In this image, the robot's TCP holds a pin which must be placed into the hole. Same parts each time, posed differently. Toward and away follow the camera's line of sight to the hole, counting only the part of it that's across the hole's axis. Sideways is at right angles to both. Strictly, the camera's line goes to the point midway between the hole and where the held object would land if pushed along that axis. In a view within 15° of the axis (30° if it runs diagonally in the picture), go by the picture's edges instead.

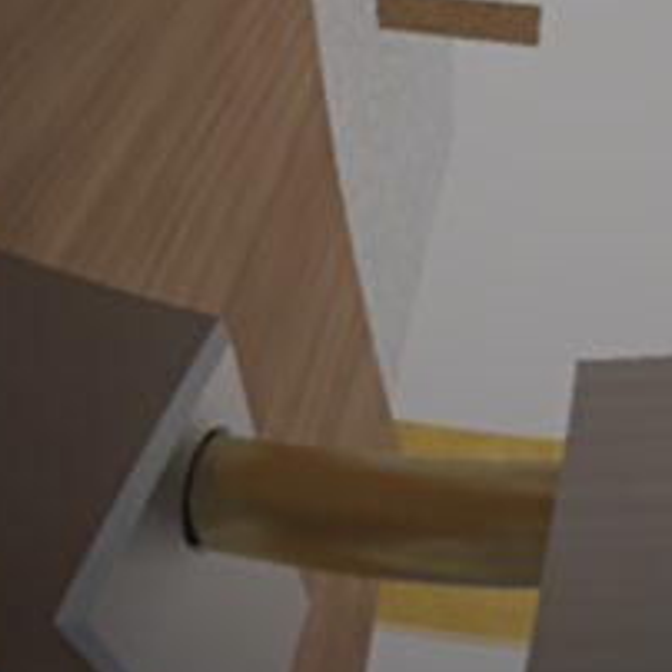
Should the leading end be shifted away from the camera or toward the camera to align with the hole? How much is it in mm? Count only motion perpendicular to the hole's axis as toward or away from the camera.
0.0 mm

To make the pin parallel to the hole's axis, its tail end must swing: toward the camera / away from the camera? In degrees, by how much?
away, 9 deg

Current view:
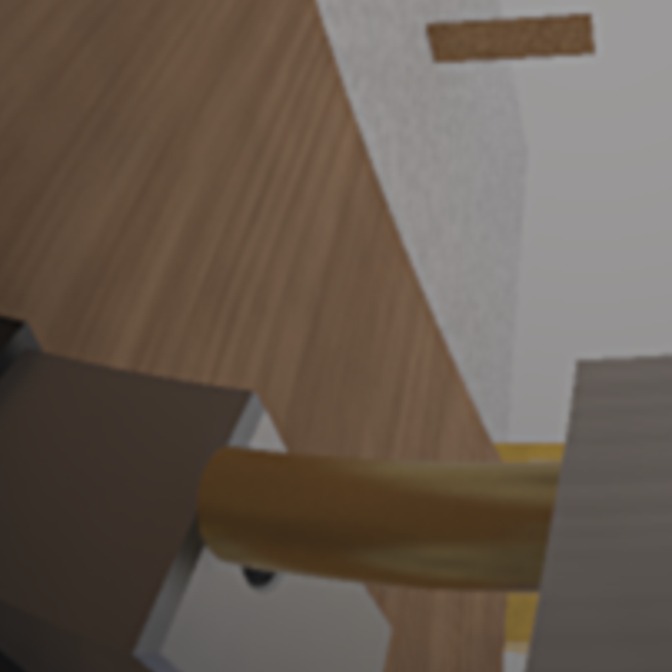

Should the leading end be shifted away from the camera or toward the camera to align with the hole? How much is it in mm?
away, 14.9 mm

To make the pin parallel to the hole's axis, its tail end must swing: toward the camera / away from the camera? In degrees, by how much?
away, 2 deg

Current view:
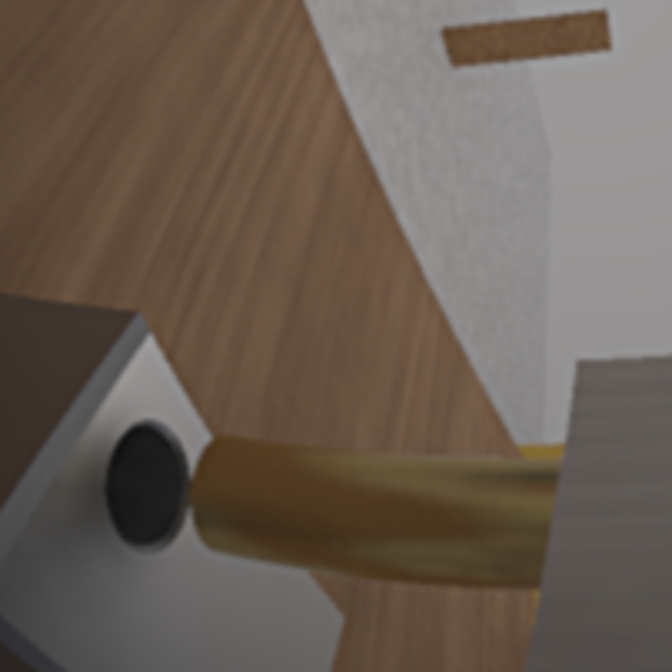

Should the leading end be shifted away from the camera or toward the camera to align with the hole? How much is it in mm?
toward, 3.2 mm

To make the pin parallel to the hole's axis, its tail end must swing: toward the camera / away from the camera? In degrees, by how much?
toward, 3 deg

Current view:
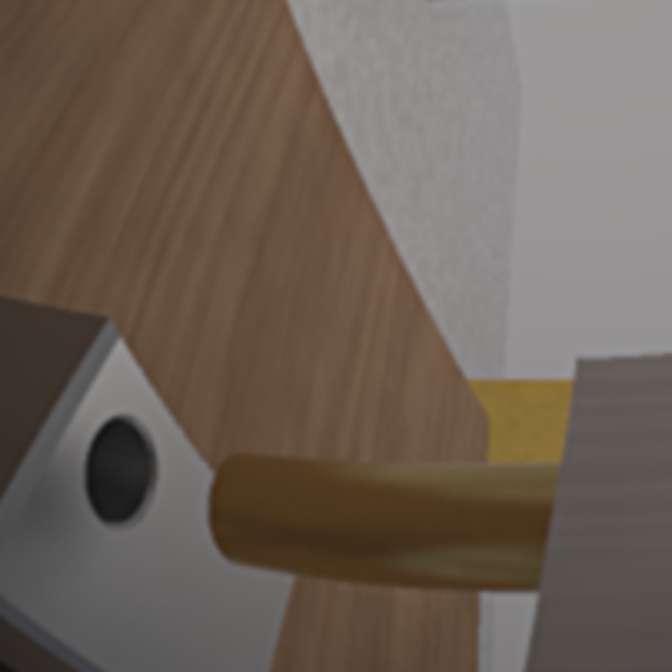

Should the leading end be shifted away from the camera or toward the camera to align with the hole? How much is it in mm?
away, 1.2 mm

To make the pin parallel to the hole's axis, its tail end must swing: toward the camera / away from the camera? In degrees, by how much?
away, 6 deg

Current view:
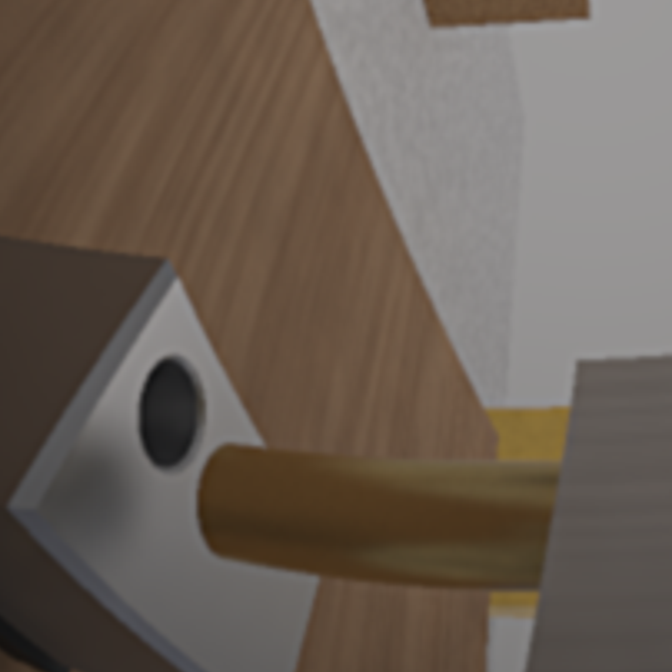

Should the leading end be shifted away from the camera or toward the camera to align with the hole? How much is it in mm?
away, 4.6 mm

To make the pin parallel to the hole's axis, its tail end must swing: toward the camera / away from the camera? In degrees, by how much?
away, 2 deg

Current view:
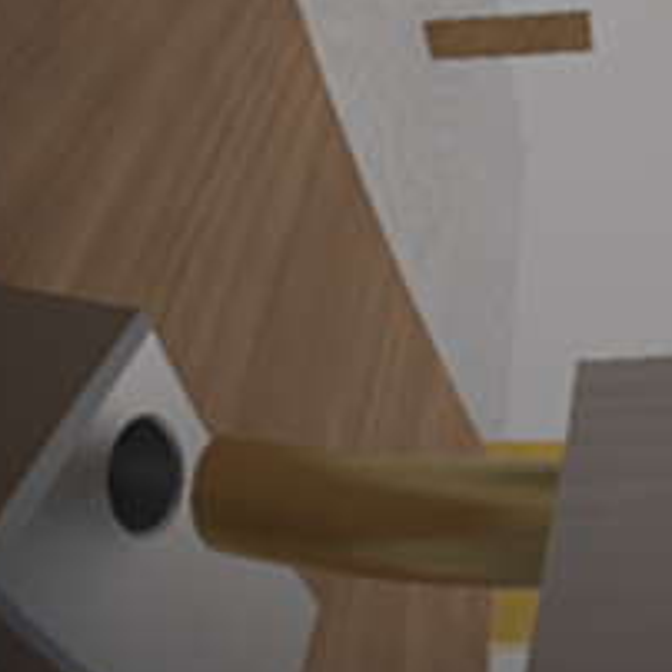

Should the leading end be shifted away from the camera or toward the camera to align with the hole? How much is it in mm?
0.0 mm

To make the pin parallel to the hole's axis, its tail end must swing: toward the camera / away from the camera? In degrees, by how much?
0 deg

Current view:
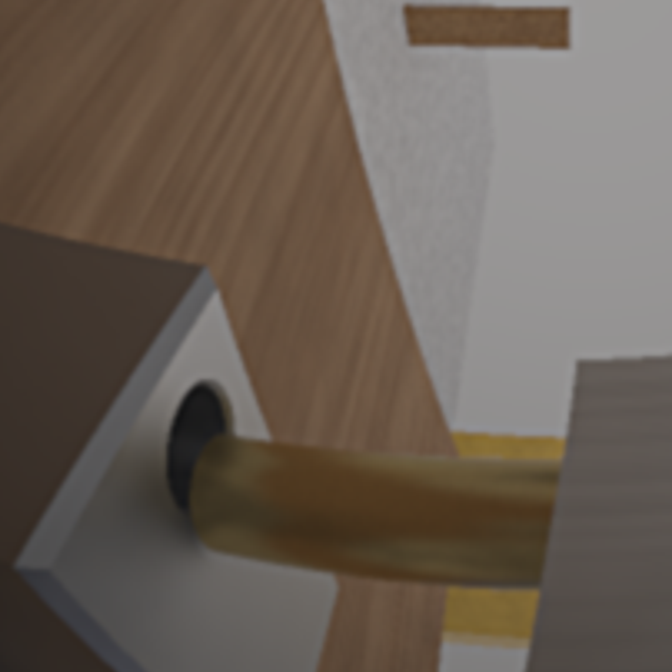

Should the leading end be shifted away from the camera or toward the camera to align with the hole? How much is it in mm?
toward, 4.7 mm

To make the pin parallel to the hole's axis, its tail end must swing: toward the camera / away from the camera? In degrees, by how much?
away, 4 deg

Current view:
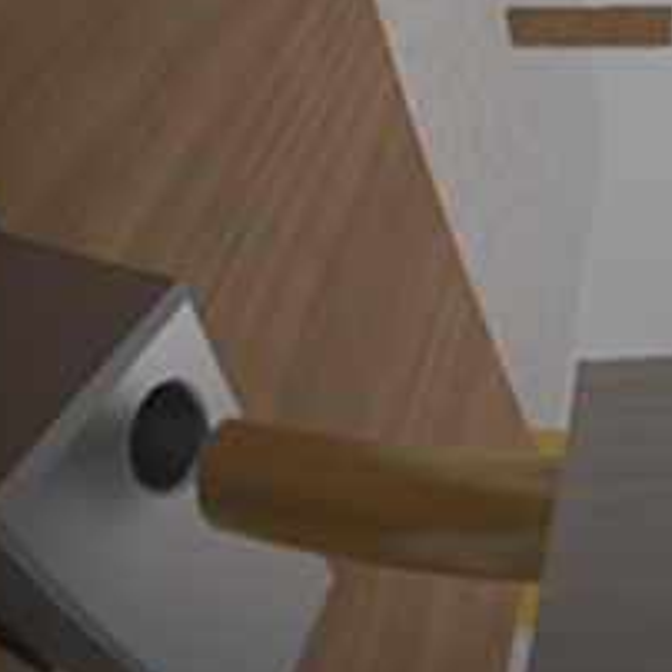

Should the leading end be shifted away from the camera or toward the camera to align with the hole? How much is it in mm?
away, 1.1 mm

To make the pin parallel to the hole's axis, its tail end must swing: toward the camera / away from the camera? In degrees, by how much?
0 deg
